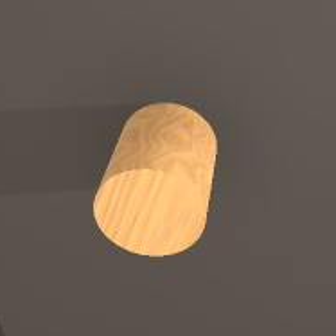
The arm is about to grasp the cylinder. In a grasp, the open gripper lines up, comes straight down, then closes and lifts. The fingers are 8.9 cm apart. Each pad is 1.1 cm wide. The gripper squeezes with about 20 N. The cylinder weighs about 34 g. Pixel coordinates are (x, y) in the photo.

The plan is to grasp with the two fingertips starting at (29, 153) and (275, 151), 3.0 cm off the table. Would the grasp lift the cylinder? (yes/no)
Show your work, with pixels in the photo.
Way in: clear.
The fingers overlap it by 1.6 cm from their tips.
Width at the pads: 3.6 cm
Once gripped, the pads press on it about 10° from head-on.
Weight: about 34 g
Center of mass: (160, 176), 1.6 cm horizontally from the middle of where it's gripped
The pads can hold that.
Answer: yes
